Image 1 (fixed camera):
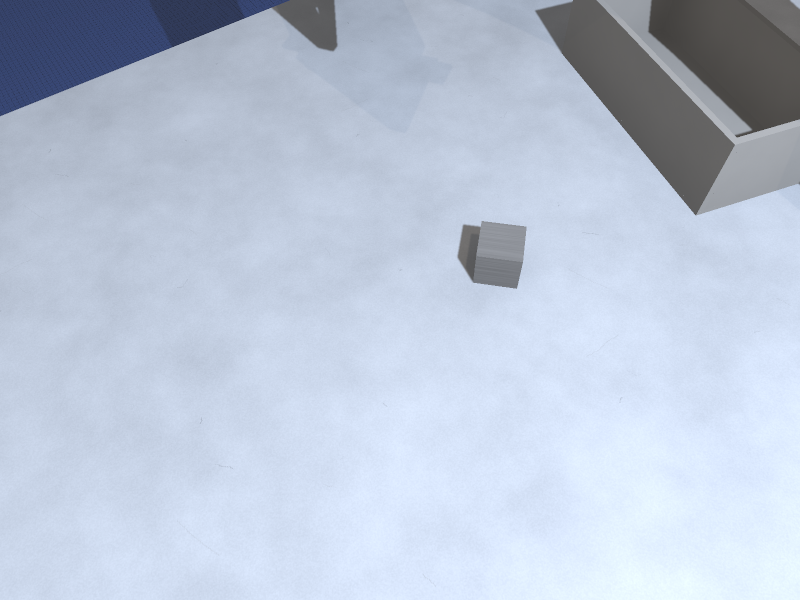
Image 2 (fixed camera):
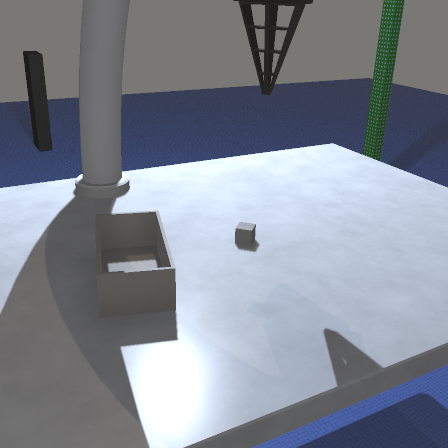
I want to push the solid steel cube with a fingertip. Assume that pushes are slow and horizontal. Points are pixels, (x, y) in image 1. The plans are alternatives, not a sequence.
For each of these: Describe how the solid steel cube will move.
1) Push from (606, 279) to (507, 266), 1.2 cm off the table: It slides, and turns clockwise by about 30° (seen from above).
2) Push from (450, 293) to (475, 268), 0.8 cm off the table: It slides, and turns clockwise by about 10° (seen from above).
